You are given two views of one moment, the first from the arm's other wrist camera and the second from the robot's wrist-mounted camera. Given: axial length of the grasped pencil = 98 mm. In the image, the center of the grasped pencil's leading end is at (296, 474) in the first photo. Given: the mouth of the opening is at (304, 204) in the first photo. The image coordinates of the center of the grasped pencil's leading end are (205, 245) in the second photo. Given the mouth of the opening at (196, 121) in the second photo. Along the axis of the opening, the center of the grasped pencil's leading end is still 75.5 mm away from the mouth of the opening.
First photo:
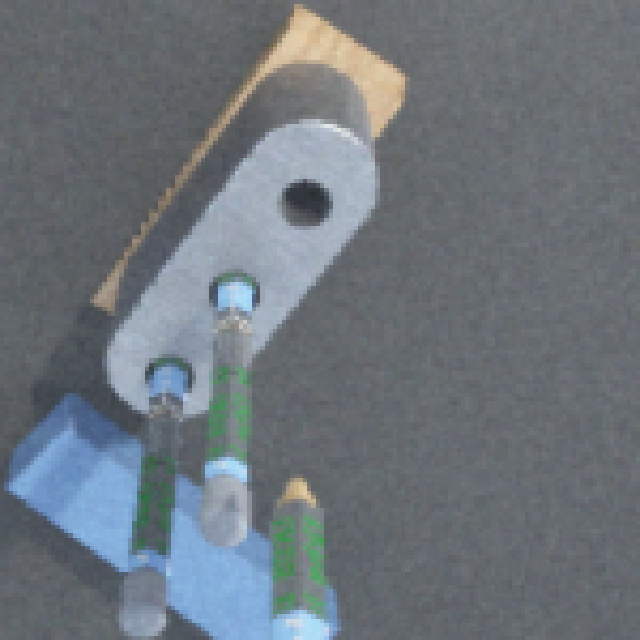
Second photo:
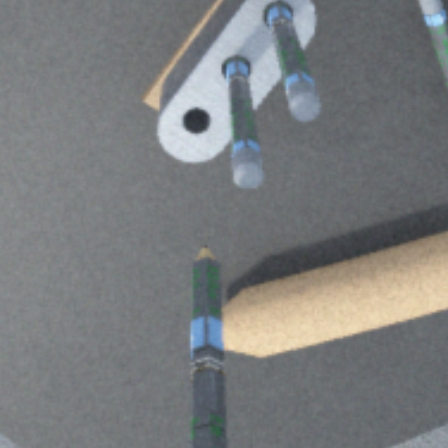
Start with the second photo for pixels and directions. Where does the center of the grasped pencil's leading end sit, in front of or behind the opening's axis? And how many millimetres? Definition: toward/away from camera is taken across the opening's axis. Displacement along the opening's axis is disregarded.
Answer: 2.9 mm in front
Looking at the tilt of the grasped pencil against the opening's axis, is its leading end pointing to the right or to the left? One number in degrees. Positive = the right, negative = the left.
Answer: 0
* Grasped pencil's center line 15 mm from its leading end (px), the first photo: (297, 547)
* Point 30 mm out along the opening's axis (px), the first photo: (308, 287)
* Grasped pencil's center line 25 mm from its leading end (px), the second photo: (206, 311)
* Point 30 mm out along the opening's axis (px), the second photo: (196, 165)
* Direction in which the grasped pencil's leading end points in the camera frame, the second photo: [0.03, -0.48, 0.88]
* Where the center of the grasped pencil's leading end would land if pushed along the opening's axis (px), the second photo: (203, 112)
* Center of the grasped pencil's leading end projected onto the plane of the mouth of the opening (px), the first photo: (291, 219)
